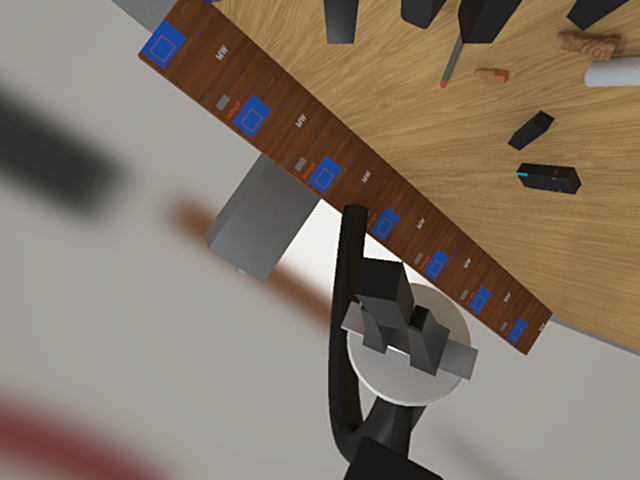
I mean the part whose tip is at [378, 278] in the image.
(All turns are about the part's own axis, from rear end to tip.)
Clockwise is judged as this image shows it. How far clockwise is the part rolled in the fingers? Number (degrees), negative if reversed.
-10
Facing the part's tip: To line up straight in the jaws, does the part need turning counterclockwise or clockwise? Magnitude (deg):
Clockwise, 10°
